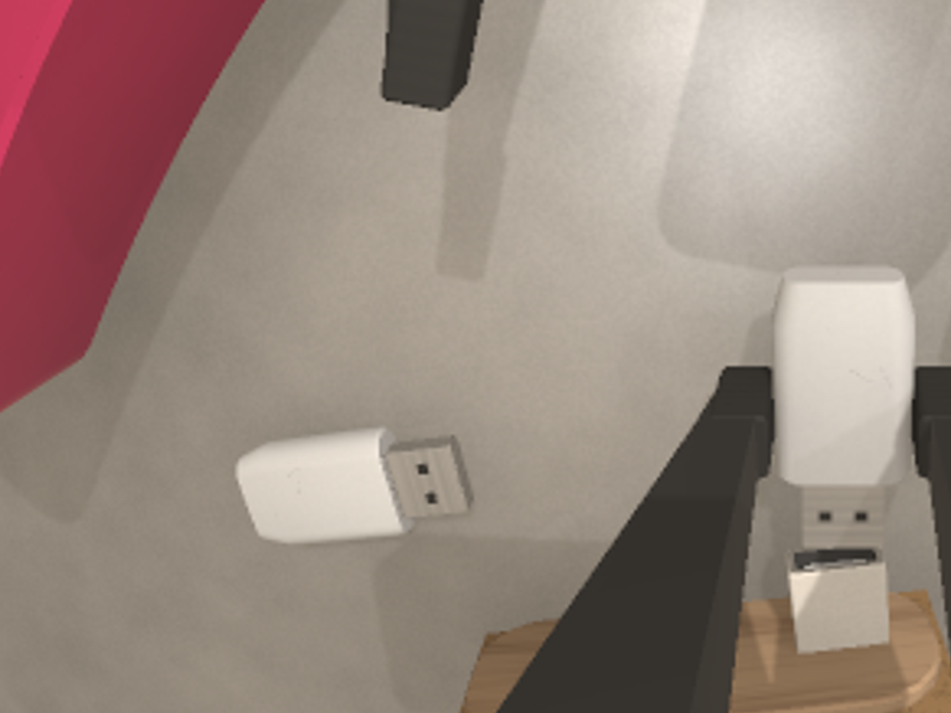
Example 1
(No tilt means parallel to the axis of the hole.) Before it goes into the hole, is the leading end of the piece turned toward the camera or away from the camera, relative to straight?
away
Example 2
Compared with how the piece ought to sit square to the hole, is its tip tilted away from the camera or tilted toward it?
Away from the camera
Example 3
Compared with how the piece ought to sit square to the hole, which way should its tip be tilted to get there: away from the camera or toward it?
Toward it
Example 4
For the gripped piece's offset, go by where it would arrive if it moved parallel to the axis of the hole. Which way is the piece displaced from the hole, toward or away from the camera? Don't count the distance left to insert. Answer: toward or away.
toward
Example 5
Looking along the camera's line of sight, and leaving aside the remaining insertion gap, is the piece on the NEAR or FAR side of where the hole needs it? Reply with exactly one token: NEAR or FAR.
NEAR
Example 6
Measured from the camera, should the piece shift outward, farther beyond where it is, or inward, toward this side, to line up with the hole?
Outward
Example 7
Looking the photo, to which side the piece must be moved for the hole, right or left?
Left
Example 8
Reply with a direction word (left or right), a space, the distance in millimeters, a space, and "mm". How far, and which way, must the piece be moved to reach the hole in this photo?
left 1.5 mm
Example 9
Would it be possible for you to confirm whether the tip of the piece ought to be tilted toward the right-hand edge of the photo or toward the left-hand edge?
It ought to be tilted toward the right-hand edge.
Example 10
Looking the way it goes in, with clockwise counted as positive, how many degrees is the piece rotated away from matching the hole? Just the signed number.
+7
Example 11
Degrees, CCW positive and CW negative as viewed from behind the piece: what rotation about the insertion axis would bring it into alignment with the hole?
7°
